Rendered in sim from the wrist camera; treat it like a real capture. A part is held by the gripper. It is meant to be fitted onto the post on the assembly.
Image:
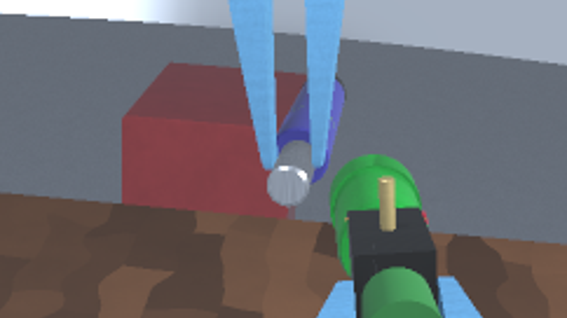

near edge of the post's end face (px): (290, 170)
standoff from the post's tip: 1 mm
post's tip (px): (287, 187)
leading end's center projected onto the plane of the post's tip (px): (373, 194)

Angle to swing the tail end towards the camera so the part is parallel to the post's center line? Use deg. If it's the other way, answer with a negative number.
-1
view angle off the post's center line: 17°
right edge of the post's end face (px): (304, 190)

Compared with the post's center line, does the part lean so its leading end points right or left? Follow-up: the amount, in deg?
left, 4°

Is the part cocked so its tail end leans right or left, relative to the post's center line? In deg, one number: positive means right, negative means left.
4
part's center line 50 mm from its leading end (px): (391, 279)
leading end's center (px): (373, 196)
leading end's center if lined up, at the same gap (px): (286, 188)
